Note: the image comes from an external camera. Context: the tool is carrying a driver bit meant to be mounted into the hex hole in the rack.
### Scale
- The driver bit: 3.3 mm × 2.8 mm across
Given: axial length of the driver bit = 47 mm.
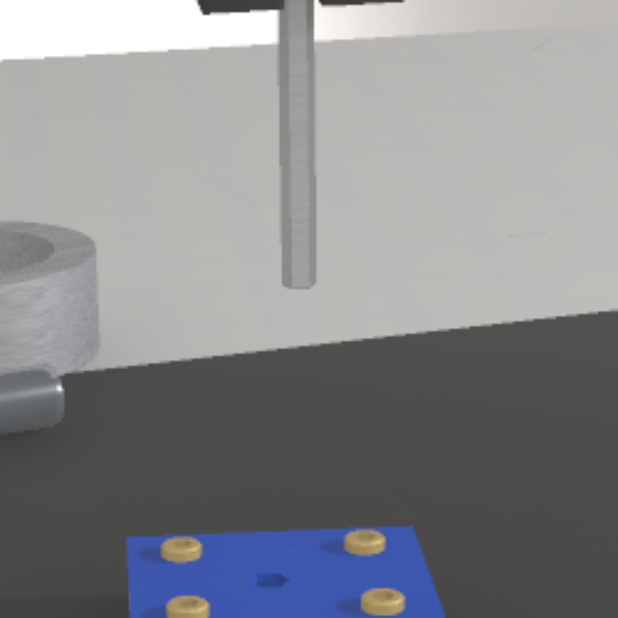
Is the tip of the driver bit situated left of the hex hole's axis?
no

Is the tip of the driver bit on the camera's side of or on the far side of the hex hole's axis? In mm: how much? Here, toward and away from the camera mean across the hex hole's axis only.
far side, 0.5 mm

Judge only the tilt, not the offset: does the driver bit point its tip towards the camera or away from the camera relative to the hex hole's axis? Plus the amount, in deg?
0°

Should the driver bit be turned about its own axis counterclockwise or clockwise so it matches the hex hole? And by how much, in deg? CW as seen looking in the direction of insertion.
Hard to tell from this view: probably between 17° clockwise and 16° counterclockwise. I'd look again from closer, or from another side.

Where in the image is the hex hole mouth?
(268, 580)

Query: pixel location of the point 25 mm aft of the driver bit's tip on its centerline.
(295, 16)

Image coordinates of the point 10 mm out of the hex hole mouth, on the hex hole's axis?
(267, 484)

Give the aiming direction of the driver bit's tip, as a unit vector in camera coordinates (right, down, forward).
[0.07, 0.92, 0.38]

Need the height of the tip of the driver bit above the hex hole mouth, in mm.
29.7 mm

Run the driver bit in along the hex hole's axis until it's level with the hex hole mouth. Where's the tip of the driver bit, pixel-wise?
(301, 578)

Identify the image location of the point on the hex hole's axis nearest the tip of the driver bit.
(264, 287)
